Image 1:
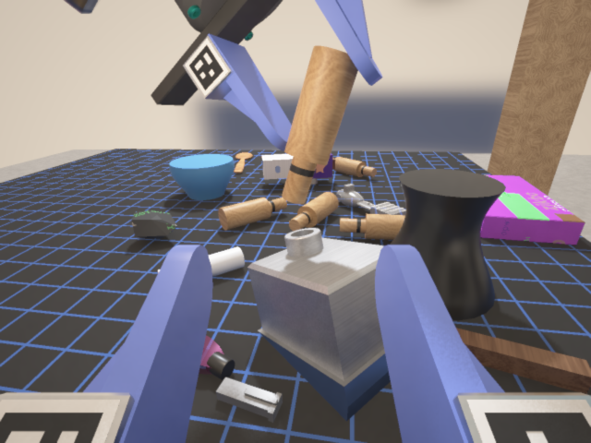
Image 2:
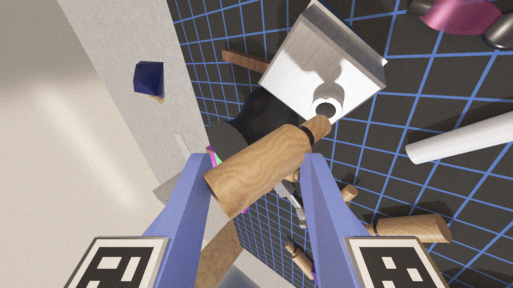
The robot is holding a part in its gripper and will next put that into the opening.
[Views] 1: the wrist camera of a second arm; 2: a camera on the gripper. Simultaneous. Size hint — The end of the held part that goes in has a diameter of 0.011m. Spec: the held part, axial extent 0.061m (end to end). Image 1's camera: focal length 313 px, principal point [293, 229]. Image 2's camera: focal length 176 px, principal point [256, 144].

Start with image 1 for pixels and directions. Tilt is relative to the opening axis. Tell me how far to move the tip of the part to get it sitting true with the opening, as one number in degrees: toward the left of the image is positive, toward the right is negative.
-27°

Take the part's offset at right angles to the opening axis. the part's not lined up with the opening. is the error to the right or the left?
to the left

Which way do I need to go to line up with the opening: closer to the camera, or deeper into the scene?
Deeper into the scene.

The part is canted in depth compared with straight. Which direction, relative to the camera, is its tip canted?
Away from the camera

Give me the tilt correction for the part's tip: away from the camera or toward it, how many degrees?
Toward the camera, 10°

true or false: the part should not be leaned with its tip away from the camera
true
